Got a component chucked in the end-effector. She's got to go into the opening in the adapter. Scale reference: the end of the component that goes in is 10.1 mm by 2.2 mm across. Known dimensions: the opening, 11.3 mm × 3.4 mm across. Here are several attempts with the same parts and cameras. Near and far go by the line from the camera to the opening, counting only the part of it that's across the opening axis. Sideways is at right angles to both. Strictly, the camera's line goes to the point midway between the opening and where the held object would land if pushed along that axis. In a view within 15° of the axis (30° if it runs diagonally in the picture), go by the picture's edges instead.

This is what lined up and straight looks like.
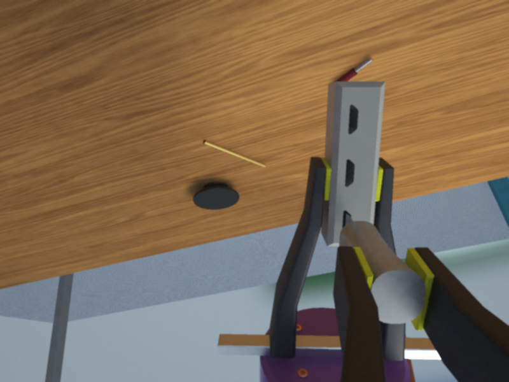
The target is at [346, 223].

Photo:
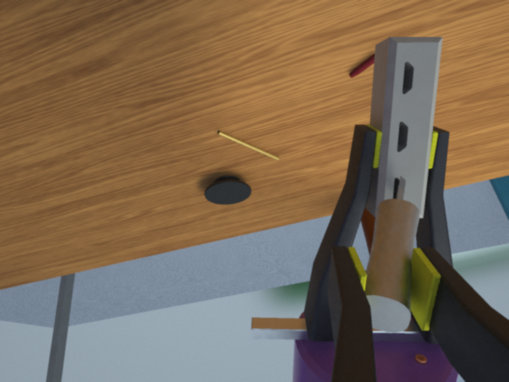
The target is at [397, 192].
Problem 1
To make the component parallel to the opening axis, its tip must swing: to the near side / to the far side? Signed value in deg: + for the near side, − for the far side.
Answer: 5.9

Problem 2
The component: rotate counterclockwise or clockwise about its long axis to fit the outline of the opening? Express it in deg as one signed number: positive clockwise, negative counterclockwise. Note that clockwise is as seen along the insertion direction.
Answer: 0.0

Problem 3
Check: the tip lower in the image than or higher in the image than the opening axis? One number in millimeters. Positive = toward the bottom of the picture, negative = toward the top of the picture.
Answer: -2.4

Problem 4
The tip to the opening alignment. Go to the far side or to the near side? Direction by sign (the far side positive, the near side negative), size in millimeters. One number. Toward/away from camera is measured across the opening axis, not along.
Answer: 1.5

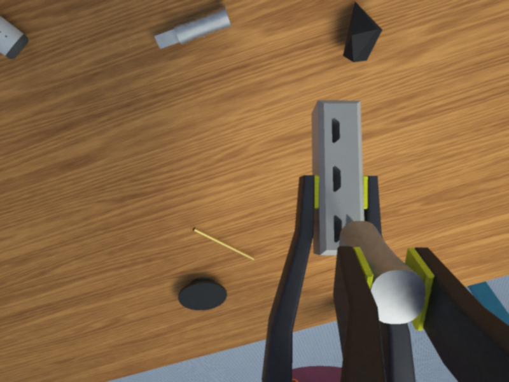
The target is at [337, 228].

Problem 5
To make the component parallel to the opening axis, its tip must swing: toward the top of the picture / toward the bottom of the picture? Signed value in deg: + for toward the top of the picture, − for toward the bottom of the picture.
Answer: -20.6

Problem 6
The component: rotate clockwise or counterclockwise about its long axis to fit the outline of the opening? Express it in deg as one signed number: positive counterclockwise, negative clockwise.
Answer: 0.0

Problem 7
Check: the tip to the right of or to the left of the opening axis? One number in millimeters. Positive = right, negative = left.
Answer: 3.3

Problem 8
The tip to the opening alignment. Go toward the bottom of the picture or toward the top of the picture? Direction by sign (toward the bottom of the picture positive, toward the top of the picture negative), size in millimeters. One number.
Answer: 1.3

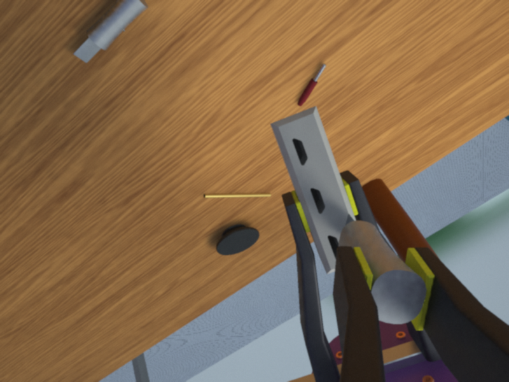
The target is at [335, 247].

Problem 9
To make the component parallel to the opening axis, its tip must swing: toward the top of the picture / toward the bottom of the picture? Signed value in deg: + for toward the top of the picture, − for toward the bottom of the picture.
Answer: -3.2

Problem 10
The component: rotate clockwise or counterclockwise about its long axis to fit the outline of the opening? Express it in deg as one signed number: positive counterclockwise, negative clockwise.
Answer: 30.9

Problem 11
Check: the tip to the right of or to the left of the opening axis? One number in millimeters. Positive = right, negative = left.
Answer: 4.6

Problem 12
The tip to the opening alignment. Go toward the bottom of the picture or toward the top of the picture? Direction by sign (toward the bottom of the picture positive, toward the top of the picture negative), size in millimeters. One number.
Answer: 9.3
